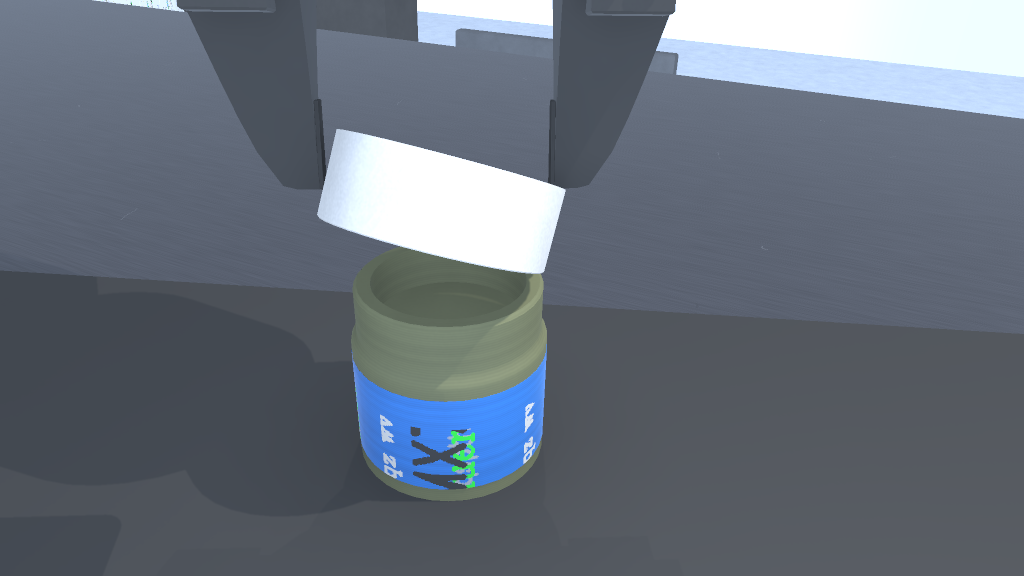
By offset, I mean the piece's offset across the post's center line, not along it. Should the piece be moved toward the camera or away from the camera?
away from the camera

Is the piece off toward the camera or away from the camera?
toward the camera

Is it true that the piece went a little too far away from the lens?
No

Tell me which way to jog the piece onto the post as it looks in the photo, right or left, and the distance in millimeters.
Right, 4 millimeters

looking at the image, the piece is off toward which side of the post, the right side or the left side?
the left side

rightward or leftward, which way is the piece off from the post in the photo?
leftward

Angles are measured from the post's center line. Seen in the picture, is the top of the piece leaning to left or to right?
right

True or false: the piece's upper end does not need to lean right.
true

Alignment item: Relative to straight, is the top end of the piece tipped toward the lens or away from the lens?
The top end is tipped 21° away from the lens.
